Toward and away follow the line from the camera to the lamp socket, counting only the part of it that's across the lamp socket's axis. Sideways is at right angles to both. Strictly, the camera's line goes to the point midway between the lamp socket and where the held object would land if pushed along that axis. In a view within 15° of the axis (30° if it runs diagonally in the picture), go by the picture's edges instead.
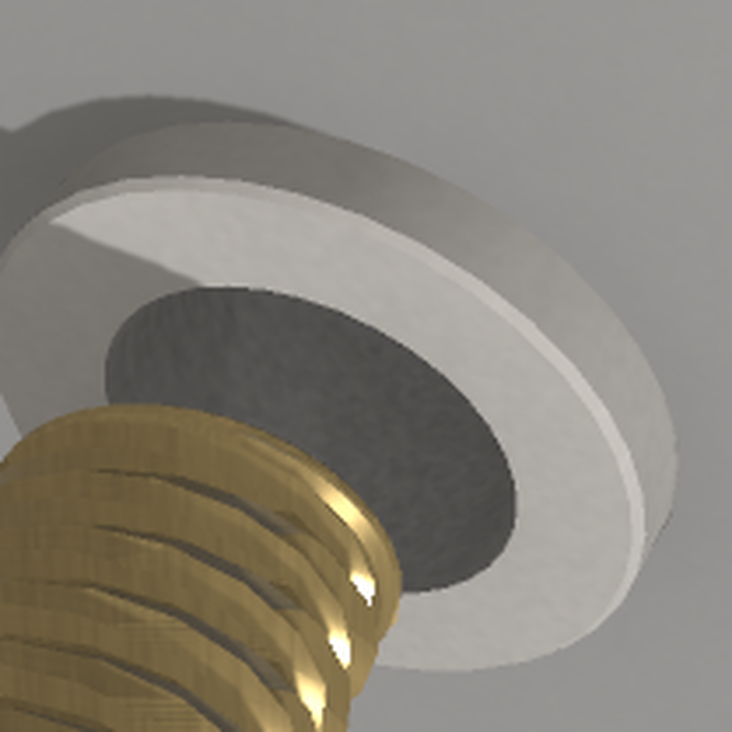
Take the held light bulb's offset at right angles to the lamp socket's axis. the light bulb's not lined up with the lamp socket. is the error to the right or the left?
to the left

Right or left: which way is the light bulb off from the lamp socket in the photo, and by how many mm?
Left, 1.3 mm

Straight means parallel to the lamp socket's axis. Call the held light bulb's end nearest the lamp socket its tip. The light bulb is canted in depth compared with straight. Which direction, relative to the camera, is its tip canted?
Away from the camera

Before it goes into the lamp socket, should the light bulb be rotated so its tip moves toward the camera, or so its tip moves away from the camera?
It should be rotated so its tip moves toward the camera.

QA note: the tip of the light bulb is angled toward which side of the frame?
Left

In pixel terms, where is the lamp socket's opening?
[310, 447]

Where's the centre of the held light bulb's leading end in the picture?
[204, 539]

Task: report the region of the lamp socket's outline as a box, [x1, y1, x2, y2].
[104, 286, 515, 593]

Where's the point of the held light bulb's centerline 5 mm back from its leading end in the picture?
[147, 637]

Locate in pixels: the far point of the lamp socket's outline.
[237, 547]

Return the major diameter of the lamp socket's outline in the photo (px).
444 px

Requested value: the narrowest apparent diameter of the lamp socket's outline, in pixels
257 px

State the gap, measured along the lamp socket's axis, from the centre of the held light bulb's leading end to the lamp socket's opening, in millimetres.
5.8 mm

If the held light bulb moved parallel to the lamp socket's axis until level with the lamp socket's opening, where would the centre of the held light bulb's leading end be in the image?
[281, 434]

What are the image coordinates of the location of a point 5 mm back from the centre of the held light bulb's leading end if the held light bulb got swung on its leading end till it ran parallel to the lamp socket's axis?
[133, 636]

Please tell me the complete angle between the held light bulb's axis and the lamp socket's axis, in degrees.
7°
